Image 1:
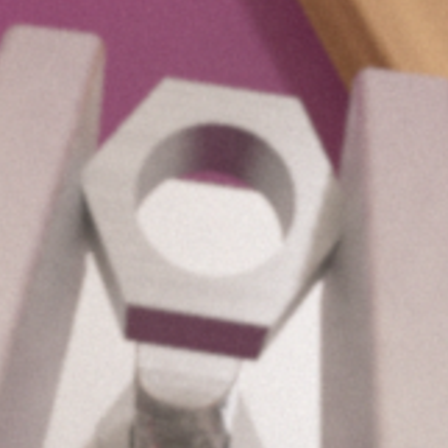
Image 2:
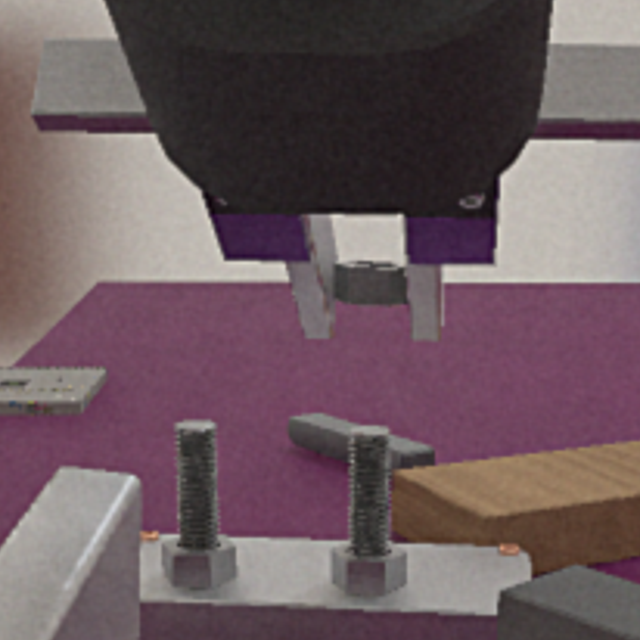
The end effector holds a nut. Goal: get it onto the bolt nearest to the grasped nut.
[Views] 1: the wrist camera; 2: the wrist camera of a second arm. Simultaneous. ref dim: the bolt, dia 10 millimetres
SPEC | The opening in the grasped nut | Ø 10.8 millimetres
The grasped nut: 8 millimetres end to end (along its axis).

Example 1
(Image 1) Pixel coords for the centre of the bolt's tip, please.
(189, 355)
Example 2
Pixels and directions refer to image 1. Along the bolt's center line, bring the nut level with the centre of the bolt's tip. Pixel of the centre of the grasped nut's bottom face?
(191, 366)
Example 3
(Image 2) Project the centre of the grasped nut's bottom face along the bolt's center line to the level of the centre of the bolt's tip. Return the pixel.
(371, 431)
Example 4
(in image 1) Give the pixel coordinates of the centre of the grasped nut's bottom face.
(206, 242)
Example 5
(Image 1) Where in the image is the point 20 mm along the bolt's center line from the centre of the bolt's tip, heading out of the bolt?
(197, 279)
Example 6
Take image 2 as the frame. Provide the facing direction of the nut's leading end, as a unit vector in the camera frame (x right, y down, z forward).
[-0.04, 0.97, 0.24]
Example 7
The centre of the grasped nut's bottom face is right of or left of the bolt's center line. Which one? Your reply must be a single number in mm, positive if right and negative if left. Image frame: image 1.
0
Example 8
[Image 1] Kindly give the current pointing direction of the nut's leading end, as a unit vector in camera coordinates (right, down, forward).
[-0.08, 0.51, 0.86]
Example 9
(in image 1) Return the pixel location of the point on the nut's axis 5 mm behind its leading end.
(211, 216)
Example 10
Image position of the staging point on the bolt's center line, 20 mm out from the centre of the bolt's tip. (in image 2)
(370, 345)
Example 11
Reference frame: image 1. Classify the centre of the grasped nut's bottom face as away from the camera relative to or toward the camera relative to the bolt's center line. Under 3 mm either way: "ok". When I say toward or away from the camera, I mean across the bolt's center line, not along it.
ok
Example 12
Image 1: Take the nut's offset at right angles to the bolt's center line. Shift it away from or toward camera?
Away
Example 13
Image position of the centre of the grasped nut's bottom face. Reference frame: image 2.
(372, 301)
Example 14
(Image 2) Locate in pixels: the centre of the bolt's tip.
(369, 430)
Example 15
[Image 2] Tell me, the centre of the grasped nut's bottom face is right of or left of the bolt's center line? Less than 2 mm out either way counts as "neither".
neither
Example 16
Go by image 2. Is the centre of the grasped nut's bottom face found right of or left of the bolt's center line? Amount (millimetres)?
0 mm
